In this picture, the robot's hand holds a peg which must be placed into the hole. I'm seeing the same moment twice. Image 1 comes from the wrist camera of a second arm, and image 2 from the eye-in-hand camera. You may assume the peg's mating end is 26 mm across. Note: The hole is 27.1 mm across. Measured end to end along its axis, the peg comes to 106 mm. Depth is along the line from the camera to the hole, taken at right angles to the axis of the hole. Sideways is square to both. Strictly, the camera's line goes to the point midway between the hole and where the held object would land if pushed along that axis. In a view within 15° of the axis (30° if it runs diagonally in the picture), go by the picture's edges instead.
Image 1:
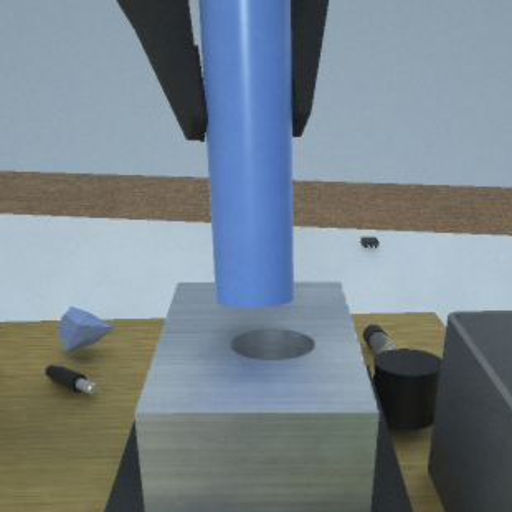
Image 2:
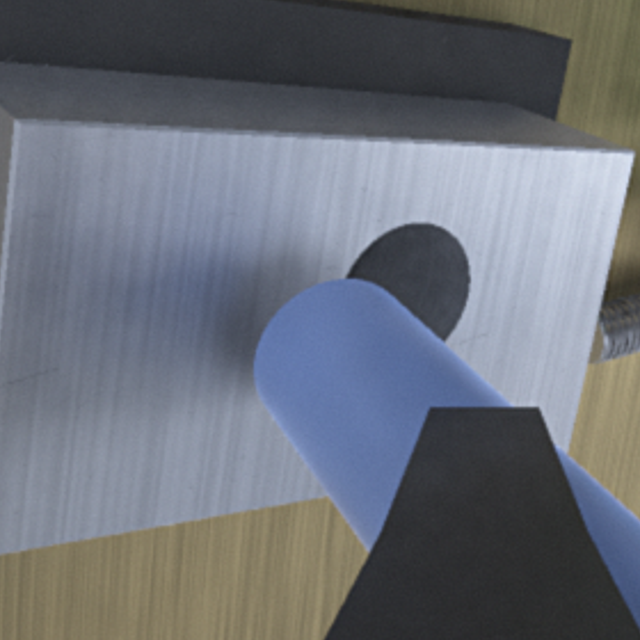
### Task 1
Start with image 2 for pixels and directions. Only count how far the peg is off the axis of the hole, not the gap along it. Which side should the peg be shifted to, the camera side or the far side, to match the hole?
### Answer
The far side, 12 mm.
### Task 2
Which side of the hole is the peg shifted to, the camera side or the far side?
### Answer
The camera side, 12 mm.
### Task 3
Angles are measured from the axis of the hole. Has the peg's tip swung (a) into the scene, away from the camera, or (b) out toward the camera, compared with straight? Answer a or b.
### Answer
a
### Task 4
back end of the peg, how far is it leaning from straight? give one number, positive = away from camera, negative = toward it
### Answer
-5°
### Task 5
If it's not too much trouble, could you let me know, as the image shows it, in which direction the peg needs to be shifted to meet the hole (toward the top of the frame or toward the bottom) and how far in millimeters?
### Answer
Toward the top of the frame, 15 mm
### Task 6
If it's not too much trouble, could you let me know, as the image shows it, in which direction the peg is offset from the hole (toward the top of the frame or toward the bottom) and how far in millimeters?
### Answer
Toward the bottom of the frame, 15 mm
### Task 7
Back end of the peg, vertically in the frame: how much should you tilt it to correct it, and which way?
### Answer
5°, up
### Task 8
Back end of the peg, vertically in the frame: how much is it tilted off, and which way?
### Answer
5°, down
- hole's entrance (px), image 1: [272, 343]
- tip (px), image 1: [254, 299]
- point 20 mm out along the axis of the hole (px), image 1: [272, 281]
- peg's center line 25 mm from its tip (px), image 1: [252, 219]
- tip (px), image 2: [333, 355]
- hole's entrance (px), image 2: [406, 297]
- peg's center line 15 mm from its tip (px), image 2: [372, 399]
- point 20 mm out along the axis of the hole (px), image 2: [474, 342]
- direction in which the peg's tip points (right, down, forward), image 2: [-0.49, -0.31, 0.82]
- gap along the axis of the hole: 8 mm
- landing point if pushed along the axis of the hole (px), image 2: [308, 335]
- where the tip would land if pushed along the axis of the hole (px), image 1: [255, 324]
